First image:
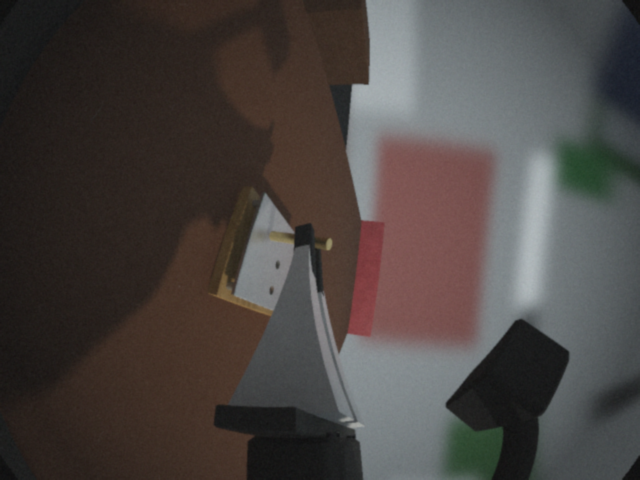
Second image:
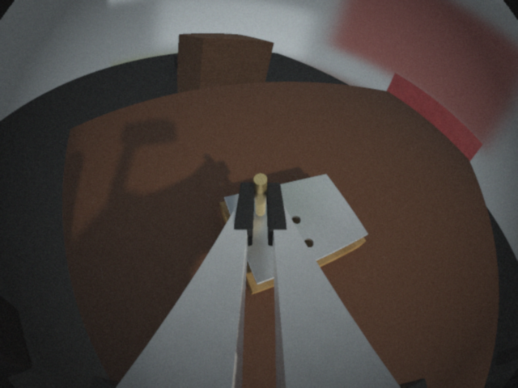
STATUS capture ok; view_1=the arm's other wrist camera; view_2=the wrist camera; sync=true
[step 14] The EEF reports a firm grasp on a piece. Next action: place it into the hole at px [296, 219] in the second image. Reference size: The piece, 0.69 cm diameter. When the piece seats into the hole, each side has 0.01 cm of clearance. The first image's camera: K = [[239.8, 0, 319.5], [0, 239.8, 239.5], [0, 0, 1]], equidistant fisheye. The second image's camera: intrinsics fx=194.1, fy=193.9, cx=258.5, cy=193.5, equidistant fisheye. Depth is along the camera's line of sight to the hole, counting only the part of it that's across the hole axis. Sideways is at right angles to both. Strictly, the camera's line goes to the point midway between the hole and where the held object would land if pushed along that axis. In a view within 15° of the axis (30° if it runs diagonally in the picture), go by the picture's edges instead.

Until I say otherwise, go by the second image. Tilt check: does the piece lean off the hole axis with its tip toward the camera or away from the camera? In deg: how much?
Away, 13°

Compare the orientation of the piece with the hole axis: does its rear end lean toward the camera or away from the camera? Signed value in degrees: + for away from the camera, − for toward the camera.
-13

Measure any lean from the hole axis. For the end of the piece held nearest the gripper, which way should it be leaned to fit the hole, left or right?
right

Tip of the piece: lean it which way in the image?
Left

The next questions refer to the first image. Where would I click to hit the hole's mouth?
(277, 264)

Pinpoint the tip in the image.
(272, 235)

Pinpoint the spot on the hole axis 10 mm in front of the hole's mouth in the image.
(289, 266)

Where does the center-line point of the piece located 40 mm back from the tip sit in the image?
(323, 243)

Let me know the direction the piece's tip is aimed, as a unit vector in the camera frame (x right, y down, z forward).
[-0.86, -0.12, 0.50]

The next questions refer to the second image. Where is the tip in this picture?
(260, 211)

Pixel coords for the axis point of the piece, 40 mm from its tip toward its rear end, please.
(260, 183)

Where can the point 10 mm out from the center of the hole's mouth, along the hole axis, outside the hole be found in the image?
(300, 212)

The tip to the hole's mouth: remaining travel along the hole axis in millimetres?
2.8 mm

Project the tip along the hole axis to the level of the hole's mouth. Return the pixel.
(259, 213)

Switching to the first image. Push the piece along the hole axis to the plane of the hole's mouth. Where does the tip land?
(269, 235)

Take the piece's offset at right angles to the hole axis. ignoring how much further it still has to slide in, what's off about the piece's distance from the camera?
it's too close
